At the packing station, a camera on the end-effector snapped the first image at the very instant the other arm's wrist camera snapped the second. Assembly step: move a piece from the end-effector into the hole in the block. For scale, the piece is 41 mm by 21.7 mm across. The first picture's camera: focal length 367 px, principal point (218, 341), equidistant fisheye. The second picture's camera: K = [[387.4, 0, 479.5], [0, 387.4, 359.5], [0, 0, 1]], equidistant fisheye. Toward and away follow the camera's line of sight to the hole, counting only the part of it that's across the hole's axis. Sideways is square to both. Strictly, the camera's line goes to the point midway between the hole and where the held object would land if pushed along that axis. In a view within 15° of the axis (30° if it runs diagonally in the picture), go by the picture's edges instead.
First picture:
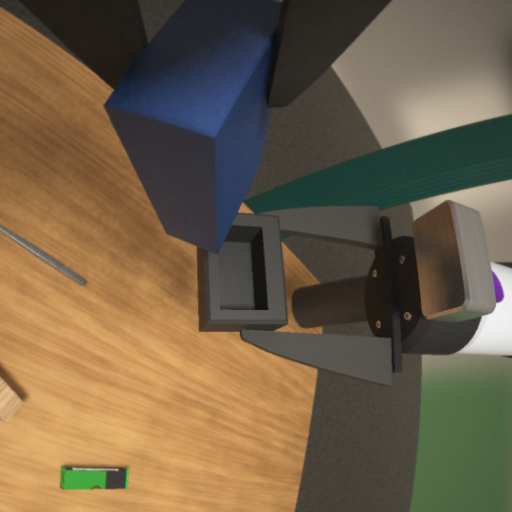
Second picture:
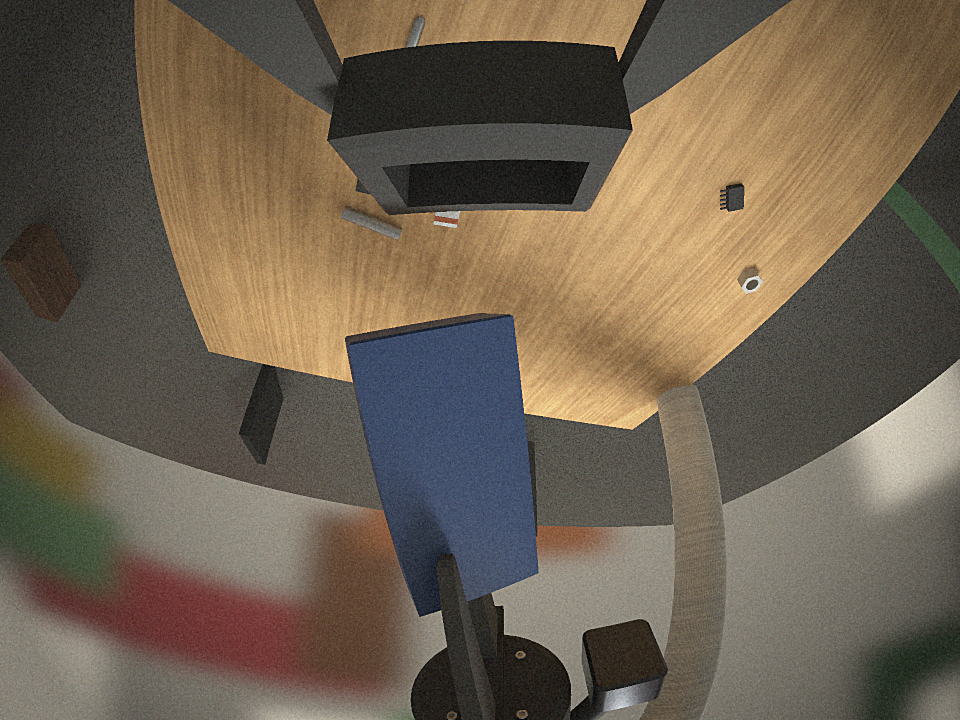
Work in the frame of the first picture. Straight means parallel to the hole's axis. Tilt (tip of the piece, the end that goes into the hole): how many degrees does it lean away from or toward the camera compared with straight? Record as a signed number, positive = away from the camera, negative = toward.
12°
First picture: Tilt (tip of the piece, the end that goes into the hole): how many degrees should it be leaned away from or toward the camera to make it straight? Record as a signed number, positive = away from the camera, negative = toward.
-12°
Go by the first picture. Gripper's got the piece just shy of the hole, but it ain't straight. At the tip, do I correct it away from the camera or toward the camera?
Toward
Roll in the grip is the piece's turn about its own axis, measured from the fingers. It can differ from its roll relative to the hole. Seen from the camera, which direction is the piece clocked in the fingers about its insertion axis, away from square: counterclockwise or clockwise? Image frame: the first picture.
clockwise
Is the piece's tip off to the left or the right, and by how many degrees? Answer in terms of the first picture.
The right, 7°
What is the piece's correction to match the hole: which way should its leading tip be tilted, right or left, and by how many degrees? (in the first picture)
Left, 7 degrees
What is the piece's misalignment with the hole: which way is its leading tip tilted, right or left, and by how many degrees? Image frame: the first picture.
Right, 7 degrees
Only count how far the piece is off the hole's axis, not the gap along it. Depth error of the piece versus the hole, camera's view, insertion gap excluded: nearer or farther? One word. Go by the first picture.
farther
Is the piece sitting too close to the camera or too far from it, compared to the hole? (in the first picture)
Too far
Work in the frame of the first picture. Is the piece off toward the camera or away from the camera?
away from the camera
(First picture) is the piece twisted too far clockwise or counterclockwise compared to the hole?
clockwise
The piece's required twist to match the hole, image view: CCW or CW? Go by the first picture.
CCW
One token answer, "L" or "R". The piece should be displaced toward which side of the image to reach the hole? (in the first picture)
R
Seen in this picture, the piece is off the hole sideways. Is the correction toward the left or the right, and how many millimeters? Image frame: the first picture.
Toward the right, 25 mm
